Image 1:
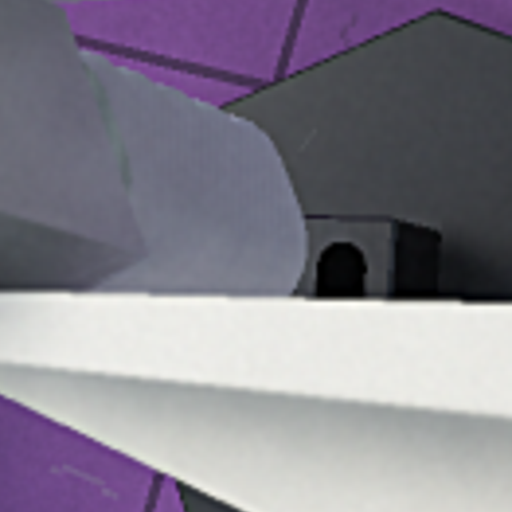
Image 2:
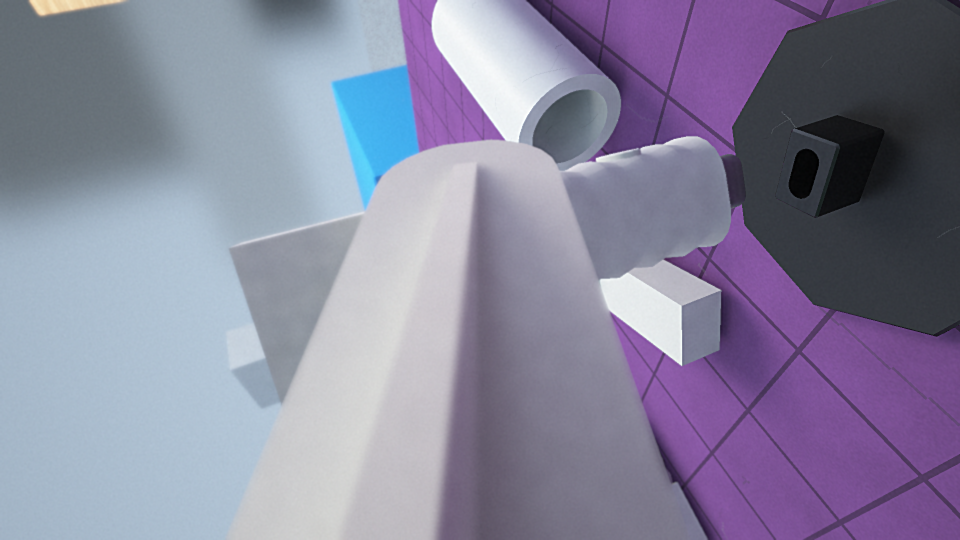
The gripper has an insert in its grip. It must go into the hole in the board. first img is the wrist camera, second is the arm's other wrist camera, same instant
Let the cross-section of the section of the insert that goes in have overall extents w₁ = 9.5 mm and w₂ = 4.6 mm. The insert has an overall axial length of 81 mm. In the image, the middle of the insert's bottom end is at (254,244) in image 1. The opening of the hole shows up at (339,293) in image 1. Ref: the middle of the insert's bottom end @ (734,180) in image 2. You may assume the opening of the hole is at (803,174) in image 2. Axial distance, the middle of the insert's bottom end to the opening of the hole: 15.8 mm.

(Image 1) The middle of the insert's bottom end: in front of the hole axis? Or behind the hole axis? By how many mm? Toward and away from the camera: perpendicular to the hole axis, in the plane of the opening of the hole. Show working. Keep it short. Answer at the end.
Image 1: leading end at (254,244), hole at (339,293)
Image 2: leading end at (734,180), hole at (803,174)
Let g be the gap along the axis, d the offset away from image 1's camera, and s the offset downward in image 1
s ≈ -2.9 mm
In image 1 it looks 7.9 mm out along the axis: 0.42 g + 0.91 d + 0.02 s = 7.9
In image 2 it looks 9.9 mm out along the axis: 0.68 g + 0.5 d + 0.54 s = 9.9
Solving: g = 15.8 mm, d = 1.5 mm
So: behind, 1.5 mm
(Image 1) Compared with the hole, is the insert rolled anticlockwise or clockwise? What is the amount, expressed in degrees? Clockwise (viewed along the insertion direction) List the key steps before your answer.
Across its leading end, its midline runs from (237,199) to (270,289)
Matched to the hole, that would run from (258,195) to (249,293)
So it's rolled about 26° anticlockwise
So: anticlockwise, 26°
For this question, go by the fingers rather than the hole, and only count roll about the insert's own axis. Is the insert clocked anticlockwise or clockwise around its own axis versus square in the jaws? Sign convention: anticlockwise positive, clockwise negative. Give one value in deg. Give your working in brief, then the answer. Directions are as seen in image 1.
Across its leading end, its midline runs from (237,199) to (270,289)
Square in the fingers, that would run from (258,195) to (249,293)
So it's rolled about 26° anticlockwise
So: 26
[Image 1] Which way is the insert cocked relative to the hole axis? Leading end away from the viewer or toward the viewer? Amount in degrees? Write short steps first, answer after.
If it were straight, the insert would be seen about 27° from end-on
It's seen about 27° from end-on
Its back end leans 27 - 27 = 0°
So: 0°
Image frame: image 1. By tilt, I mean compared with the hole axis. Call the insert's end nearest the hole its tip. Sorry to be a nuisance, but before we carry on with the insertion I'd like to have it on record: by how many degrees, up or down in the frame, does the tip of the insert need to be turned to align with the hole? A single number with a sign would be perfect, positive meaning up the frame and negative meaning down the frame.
+3°
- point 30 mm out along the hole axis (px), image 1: (184,265)
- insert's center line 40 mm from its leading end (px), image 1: (20,164)
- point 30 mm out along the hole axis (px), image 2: (670,220)
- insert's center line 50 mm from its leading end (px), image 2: (476,256)
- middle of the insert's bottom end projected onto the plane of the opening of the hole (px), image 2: (802,156)
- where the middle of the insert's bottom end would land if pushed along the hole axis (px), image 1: (331,260)
